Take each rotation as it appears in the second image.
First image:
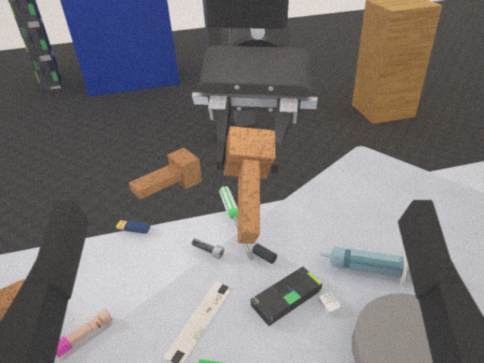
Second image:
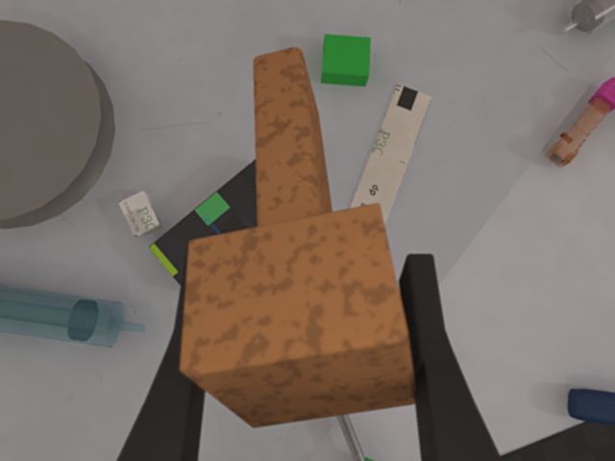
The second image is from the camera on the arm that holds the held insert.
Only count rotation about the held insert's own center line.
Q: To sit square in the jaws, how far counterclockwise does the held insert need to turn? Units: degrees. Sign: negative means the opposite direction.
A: -12

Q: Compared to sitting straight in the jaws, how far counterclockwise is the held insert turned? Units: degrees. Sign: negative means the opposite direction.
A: 12
